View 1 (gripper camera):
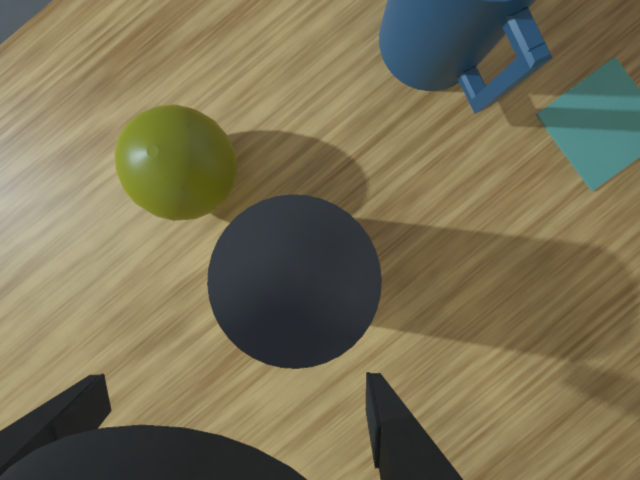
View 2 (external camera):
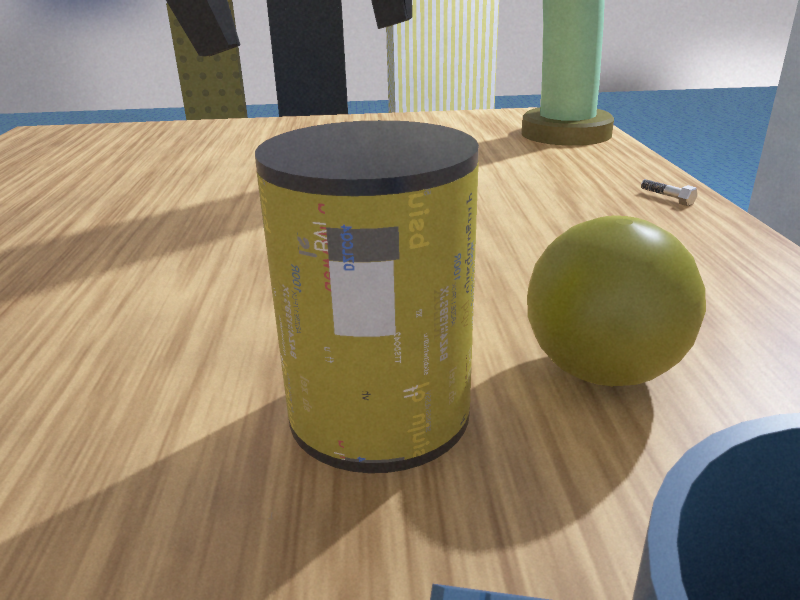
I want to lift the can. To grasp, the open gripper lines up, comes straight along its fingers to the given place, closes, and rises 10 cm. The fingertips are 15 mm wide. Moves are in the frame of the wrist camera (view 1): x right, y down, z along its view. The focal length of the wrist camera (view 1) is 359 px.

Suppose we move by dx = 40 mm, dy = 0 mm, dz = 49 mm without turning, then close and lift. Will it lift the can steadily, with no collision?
No

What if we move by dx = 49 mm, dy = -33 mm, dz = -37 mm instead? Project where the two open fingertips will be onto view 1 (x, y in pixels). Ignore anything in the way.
(223, 319) and (594, 316)

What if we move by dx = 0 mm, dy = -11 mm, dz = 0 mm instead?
(108, 358) and (365, 357)

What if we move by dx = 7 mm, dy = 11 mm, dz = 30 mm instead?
(165, 388) and (372, 387)

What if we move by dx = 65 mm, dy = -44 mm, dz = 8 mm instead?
(302, 260) and (544, 257)

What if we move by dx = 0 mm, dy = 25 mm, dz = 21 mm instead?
(140, 431) and (358, 430)
